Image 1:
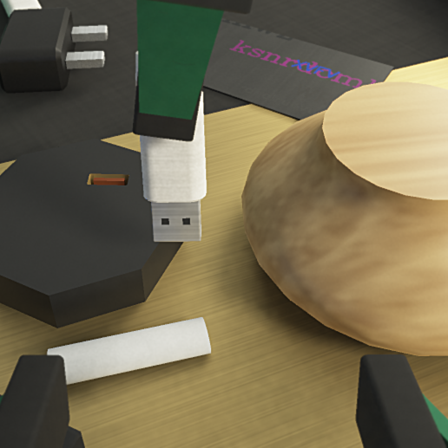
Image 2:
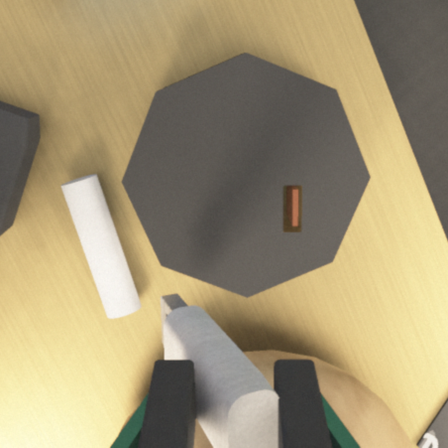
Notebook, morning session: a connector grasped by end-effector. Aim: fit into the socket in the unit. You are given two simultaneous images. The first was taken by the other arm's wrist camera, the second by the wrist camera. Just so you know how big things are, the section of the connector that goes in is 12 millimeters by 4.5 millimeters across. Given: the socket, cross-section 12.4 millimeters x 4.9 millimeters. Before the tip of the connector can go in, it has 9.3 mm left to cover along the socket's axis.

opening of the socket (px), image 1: (108, 179)
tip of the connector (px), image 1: (177, 237)
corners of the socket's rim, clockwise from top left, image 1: (89, 173), (129, 174), (127, 185), (86, 184)
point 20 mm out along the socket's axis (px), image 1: (100, 128)
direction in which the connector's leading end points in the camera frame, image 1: [0.04, 0.96, 0.29]
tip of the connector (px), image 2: (169, 317)
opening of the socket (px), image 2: (292, 208)
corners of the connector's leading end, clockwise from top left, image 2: (160, 295), (177, 292), (179, 339), (161, 343)
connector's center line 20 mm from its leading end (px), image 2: (197, 354)
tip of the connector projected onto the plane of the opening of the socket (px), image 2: (172, 301)
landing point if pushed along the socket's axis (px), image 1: (179, 261)

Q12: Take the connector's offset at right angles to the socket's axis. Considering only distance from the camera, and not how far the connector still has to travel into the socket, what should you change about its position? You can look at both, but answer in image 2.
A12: Move it closer to the camera

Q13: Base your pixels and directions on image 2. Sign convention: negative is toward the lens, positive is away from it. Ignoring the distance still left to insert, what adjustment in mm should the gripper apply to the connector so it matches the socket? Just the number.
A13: -20.1

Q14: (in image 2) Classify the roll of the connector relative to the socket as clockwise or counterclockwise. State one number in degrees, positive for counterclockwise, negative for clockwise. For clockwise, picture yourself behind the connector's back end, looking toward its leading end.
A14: 0

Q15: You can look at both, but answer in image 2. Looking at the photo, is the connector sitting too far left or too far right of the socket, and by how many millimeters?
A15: Too far left, 34.1 mm

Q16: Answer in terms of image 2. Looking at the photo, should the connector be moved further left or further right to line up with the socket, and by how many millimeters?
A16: Further right, 34.1 mm

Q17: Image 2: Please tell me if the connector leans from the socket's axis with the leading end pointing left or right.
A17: left

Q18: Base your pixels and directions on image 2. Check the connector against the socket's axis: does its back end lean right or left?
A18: right

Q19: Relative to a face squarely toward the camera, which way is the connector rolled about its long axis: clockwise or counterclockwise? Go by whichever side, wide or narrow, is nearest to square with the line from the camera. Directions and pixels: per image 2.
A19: clockwise

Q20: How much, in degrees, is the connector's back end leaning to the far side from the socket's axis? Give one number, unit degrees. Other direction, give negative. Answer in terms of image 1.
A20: 20

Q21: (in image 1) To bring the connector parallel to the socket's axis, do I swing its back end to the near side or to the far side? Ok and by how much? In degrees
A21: 20 deg to the near side

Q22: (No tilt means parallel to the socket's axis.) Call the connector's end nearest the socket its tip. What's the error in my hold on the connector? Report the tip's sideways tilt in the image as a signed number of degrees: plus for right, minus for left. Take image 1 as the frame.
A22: -2°

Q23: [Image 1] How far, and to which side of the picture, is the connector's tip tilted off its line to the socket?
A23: 2° to the left
